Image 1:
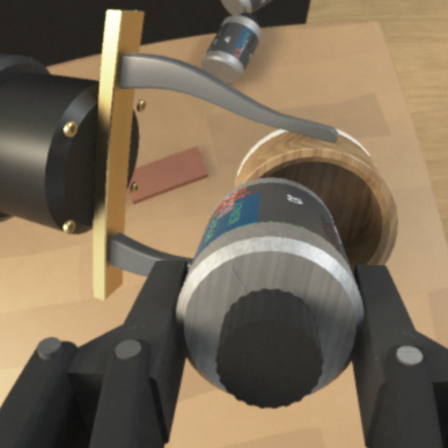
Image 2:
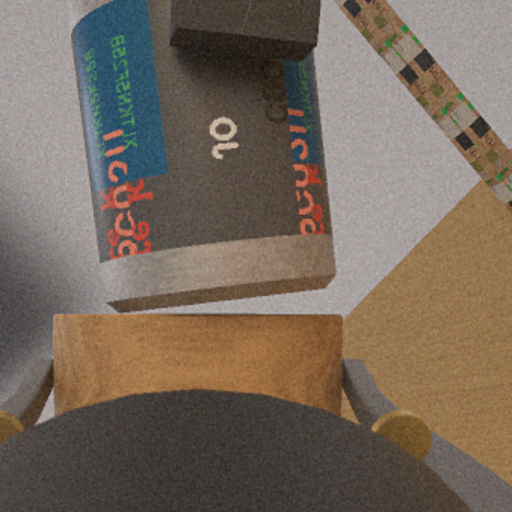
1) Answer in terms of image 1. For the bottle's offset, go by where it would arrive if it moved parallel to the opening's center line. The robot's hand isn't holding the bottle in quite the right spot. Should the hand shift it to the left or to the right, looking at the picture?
It should shift it to the right.
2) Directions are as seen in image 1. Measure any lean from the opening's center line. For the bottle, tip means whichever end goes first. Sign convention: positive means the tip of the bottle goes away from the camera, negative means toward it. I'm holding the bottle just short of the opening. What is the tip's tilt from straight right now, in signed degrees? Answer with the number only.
7
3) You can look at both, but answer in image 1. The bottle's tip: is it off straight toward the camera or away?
Away, by 7°.
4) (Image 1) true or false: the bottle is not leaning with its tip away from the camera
false
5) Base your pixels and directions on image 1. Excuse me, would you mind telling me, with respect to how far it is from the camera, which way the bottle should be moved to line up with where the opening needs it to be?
Nearer the camera
